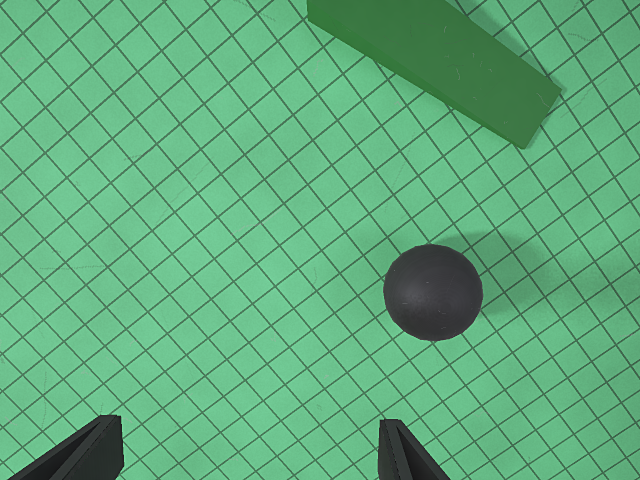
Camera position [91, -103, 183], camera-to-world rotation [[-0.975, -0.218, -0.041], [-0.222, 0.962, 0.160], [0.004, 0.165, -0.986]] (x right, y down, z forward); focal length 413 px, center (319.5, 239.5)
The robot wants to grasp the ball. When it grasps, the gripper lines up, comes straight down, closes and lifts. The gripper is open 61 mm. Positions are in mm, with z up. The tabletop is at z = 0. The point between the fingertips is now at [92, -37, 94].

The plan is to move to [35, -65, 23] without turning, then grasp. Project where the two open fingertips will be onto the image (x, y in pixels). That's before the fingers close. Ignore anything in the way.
[357, 294] and [507, 297]

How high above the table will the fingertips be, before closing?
23 mm

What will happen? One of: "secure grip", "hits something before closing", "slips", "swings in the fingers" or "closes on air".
secure grip
